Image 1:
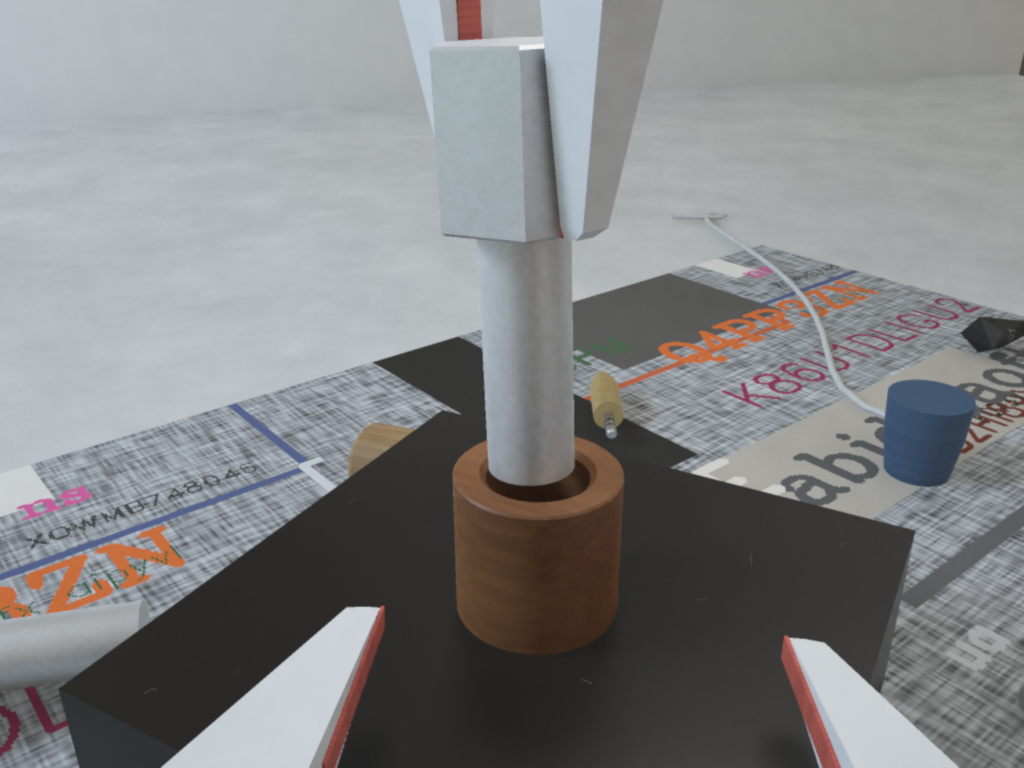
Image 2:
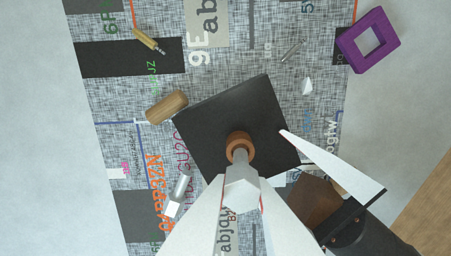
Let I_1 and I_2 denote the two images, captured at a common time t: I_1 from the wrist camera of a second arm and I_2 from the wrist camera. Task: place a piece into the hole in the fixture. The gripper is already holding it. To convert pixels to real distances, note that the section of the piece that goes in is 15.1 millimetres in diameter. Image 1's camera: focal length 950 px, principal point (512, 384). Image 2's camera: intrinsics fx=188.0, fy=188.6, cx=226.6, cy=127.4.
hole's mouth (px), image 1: (538, 470)
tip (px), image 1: (531, 465)
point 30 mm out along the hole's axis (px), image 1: (539, 312)
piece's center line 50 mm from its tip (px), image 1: (522, 178)
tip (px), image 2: (240, 154)
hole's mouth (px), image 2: (240, 152)
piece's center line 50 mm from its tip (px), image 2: (241, 181)
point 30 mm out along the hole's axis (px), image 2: (242, 166)
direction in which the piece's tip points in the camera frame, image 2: [0.06, -0.29, 0.96]
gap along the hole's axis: 1.6 mm
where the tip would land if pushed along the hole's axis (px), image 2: (240, 153)
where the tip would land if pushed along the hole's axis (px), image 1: (531, 472)
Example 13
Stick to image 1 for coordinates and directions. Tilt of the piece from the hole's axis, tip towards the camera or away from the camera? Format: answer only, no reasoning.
towards
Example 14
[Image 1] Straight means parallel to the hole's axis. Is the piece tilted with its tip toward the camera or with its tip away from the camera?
It's tilted 3° with its tip toward the camera.
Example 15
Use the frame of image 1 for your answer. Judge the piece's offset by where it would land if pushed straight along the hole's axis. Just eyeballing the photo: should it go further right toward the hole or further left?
It should go further right.
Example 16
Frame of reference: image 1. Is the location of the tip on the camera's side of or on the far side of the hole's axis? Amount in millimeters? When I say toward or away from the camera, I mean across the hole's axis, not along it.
camera's side, 0.8 mm
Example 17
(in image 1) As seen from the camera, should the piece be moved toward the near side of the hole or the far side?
far
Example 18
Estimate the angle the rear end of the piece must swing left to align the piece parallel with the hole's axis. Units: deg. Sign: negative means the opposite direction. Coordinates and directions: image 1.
-2
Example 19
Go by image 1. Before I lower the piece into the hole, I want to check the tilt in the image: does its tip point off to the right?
Yes
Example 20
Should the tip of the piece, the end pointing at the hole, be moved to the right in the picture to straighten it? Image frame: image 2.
No
